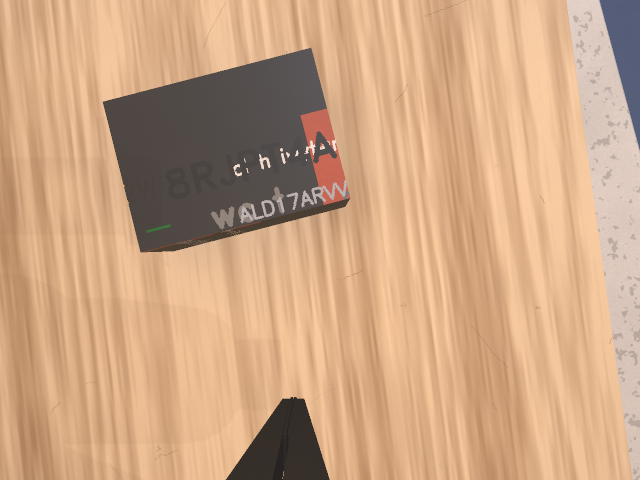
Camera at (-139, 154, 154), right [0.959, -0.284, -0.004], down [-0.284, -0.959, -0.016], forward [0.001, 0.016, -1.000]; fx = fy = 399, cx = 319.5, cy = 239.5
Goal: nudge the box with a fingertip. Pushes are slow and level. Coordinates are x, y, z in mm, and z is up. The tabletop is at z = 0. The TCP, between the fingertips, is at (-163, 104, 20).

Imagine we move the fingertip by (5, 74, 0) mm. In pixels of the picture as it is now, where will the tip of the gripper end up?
(244, 194)

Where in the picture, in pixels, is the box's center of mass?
(235, 159)

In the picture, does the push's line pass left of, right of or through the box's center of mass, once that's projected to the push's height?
Through it

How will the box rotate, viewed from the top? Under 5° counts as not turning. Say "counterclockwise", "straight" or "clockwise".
straight

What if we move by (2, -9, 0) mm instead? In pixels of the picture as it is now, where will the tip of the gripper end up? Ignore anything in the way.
(308, 435)

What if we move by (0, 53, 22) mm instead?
(234, 261)
